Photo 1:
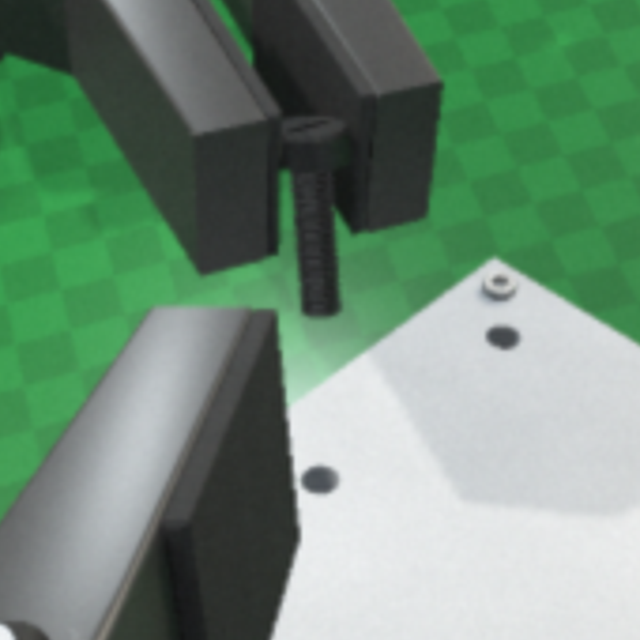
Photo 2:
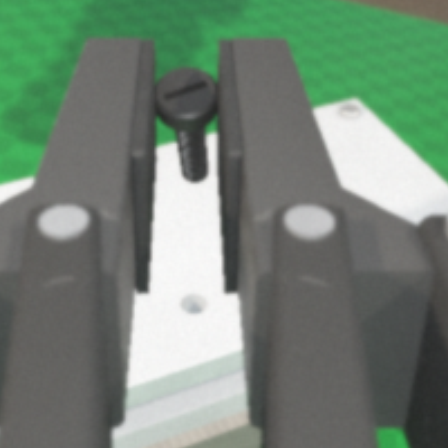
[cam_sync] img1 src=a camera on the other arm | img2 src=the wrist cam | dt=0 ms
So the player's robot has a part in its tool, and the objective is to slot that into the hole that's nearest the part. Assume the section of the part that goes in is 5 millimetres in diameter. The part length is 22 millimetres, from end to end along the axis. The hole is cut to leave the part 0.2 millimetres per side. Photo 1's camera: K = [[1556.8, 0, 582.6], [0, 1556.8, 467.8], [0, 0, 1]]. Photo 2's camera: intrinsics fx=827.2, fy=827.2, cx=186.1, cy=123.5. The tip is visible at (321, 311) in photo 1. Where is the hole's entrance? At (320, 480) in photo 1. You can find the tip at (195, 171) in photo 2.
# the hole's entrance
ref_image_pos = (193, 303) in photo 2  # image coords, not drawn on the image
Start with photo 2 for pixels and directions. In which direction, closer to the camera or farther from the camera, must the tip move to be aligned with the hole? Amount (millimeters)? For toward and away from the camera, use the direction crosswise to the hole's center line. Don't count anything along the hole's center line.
0.6 mm closer
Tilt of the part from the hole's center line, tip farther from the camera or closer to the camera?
Farther
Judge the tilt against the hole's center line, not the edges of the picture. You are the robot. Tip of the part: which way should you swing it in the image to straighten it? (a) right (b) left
b
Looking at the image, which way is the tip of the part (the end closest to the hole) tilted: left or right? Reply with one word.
right
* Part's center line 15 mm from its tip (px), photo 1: (312, 189)
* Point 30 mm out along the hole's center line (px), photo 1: (319, 314)
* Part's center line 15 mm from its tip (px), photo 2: (189, 119)
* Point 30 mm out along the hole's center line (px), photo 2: (195, 178)
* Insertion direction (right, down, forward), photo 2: [0.00, 0.82, 0.58]
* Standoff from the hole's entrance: 31.0 mm
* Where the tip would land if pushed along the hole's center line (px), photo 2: (193, 301)
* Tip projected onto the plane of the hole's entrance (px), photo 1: (322, 483)
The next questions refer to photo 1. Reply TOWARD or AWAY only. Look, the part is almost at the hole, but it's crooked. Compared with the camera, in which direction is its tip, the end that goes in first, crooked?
TOWARD
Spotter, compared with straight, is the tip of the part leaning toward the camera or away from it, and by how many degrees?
Toward the camera, 20°
